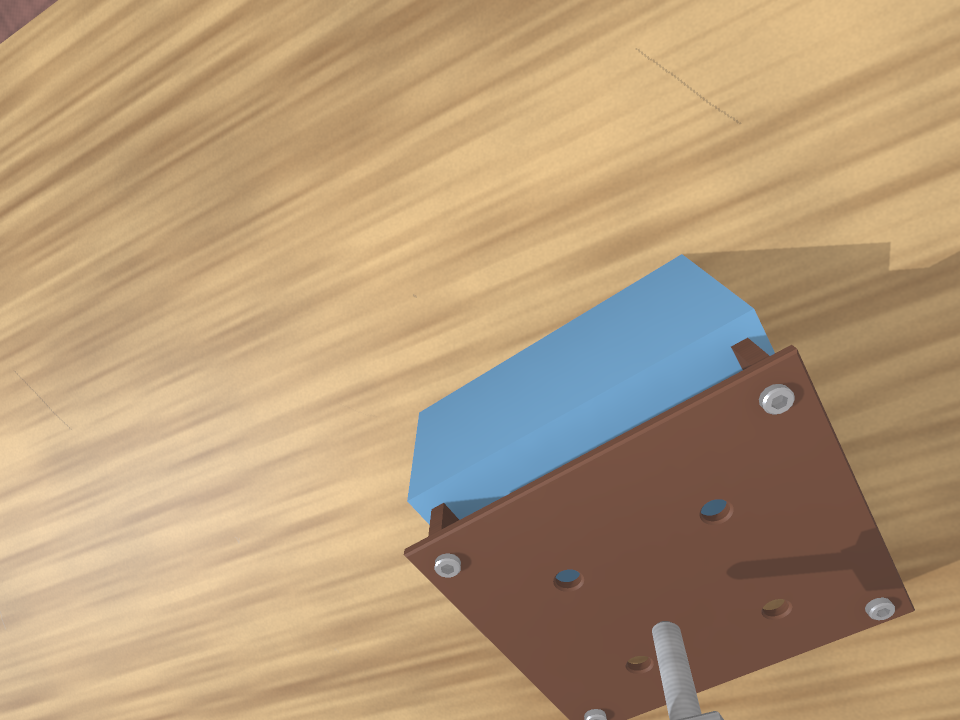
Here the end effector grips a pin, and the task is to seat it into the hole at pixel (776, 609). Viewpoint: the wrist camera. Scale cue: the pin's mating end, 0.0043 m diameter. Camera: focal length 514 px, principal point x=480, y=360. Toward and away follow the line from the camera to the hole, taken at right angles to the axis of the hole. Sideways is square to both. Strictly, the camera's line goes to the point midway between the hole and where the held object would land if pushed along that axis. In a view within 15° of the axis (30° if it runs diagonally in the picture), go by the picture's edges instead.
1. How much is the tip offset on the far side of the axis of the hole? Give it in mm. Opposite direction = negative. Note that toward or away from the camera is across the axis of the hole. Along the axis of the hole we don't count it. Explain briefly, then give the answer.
Tip at x=665, y=626, hole at x=776, y=609
Gap along the axis ≈ 9.3 mm
Pushed straight in, it lands at x=647, y=579
Its miss has a component of 71.3 px towards the camera
Scale that way ≈ 3.84 px/mm
Offset = 71.3 / 3.84 = 18.6 mm
Answer: -18.6

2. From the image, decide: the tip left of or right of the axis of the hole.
Left

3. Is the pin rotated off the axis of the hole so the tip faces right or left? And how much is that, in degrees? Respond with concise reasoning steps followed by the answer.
Tip at x=665, y=626
10 mm back along its center line: x=679, y=690
If it were straight, that would be at x=688, y=689
The difference has a component of 7.8 px left
At about 7.05 px/mm, that's 7.8 / 7.05 = 1.1 mm
Its back end leans asin(1.1 / 10) = 6° that way, so its tip points right
Answer: 6 degrees right
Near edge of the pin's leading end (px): x=662, y=621
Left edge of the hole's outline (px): x=764, y=613
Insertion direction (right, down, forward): [0.00, -0.43, 0.90]
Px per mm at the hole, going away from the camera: 3.6
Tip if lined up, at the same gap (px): x=806, y=658
